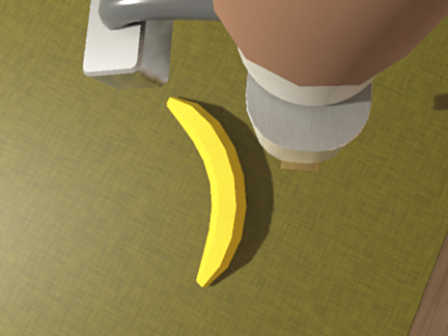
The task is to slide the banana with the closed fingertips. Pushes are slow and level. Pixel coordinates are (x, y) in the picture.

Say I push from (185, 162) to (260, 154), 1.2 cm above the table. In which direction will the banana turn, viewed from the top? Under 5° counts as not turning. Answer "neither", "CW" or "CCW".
CW
